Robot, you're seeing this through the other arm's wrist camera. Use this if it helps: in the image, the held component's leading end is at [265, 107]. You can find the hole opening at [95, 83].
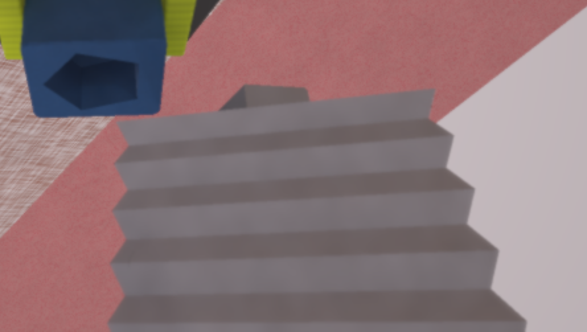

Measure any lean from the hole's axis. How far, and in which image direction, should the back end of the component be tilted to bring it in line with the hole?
4° to the right
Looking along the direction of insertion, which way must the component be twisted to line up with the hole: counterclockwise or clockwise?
clockwise
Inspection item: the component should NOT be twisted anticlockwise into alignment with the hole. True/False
True
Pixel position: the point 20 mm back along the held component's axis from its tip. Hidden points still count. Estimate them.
[281, 211]
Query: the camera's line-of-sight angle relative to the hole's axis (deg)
56
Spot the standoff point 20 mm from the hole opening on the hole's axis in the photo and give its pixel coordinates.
[97, 176]
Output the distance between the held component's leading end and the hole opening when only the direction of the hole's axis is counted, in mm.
8.5
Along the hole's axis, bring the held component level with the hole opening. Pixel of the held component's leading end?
[255, 70]
